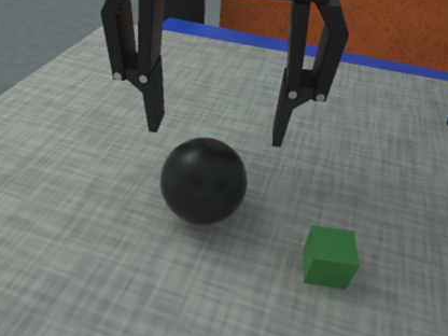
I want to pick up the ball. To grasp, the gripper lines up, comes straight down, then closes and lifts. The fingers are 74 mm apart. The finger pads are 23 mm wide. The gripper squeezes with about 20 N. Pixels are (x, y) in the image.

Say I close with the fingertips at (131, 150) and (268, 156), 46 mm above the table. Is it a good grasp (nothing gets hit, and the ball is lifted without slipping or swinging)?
No.
